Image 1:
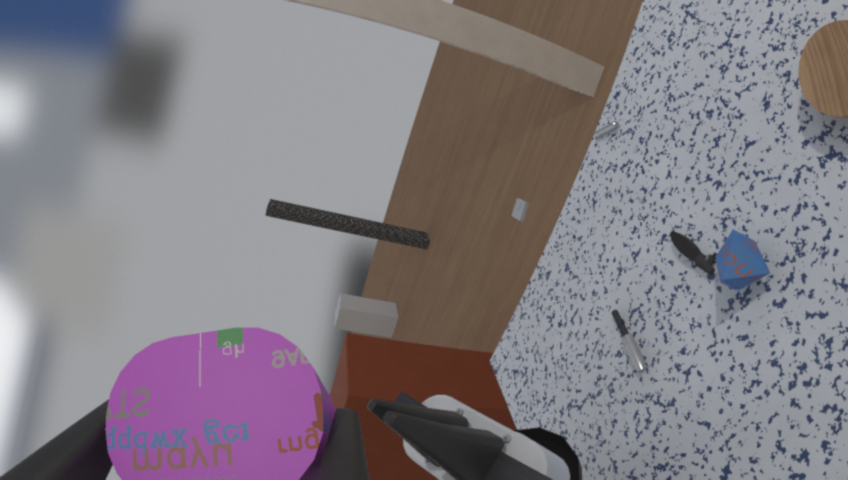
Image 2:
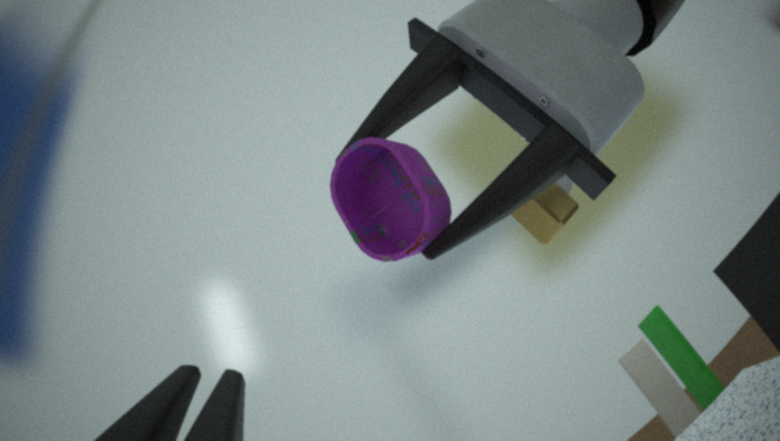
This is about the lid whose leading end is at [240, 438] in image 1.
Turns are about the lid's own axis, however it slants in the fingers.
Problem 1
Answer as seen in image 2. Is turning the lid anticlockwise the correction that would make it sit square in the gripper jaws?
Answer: yes

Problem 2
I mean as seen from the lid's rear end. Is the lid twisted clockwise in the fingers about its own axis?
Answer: no

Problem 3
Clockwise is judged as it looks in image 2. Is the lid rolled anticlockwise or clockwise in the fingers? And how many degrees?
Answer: 13° clockwise
